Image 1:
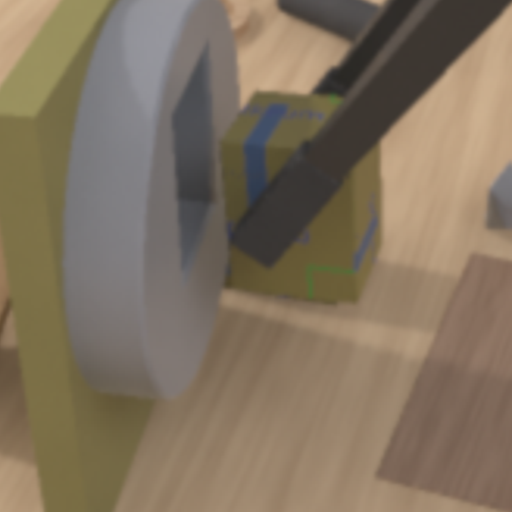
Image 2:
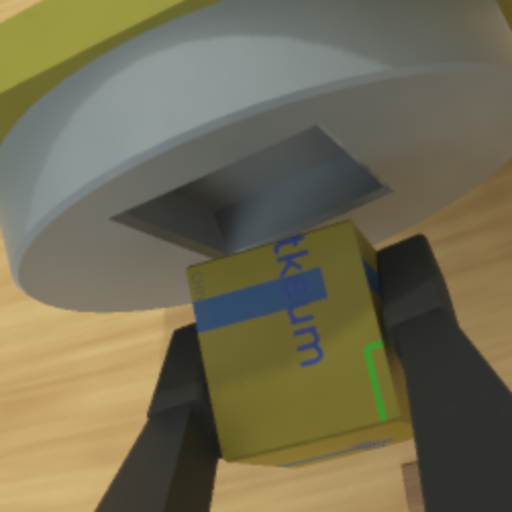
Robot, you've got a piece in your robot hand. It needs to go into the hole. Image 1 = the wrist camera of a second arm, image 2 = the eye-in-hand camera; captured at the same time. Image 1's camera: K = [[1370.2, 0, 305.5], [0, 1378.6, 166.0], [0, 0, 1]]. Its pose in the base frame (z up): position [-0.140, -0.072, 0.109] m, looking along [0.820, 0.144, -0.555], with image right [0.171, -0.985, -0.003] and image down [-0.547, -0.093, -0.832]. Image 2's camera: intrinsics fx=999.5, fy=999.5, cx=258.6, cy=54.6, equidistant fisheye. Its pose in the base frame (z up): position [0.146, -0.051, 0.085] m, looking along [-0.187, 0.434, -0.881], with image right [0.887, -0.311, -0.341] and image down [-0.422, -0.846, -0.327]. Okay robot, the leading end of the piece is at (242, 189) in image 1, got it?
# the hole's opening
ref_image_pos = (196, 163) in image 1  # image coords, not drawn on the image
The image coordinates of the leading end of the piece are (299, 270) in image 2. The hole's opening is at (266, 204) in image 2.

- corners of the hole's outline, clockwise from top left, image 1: (207, 45), (215, 203), (184, 282), (173, 117)
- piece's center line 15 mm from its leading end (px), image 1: (306, 195)
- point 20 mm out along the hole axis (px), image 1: (283, 171)
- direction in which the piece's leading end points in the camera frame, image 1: [-0.96, -0.09, 0.26]
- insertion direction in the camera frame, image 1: [-0.99, -0.09, 0.14]
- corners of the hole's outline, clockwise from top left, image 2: (118, 217), (315, 128), (386, 192), (229, 260)
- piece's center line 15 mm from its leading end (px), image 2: (320, 359)
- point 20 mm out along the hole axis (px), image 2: (307, 322)
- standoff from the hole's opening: 10 mm
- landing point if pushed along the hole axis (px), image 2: (279, 211)
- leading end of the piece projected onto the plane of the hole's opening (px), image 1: (197, 184)
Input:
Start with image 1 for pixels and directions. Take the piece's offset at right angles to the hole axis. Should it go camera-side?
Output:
Yes.
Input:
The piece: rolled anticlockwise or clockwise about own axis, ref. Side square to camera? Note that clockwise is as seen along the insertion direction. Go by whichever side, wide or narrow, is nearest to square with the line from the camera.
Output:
anticlockwise
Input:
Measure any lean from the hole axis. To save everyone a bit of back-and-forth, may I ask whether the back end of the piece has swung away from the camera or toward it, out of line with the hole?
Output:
Toward
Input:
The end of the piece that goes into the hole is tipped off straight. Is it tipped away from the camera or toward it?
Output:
away
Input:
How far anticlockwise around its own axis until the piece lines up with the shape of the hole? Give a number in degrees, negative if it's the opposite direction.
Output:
4
